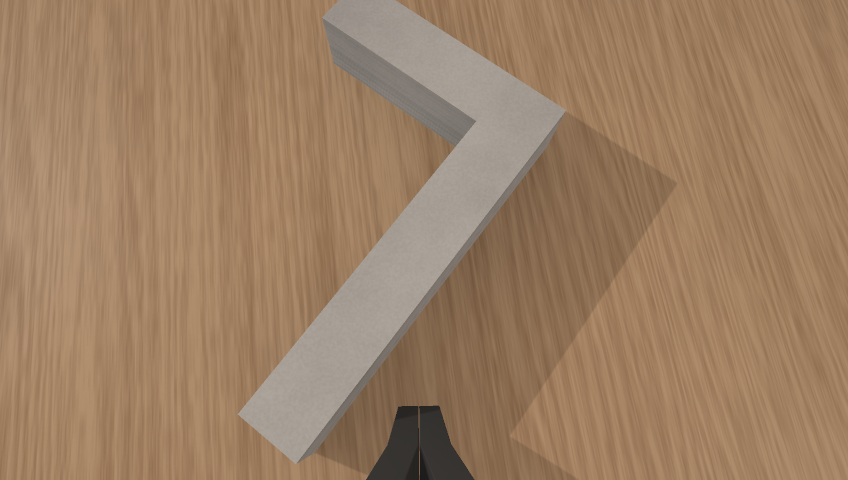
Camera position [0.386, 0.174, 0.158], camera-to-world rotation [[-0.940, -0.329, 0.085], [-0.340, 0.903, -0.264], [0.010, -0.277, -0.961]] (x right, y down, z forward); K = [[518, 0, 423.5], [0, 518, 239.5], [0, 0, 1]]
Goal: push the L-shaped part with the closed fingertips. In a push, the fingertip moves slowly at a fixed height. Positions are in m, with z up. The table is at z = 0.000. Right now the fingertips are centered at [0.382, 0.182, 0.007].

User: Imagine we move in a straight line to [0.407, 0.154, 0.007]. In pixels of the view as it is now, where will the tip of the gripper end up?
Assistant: [373, 297]

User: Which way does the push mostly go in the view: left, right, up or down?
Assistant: up

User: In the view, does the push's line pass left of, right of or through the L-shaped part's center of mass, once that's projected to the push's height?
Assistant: Left of it

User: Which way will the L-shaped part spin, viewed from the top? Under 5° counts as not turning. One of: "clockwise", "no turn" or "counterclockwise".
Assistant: clockwise
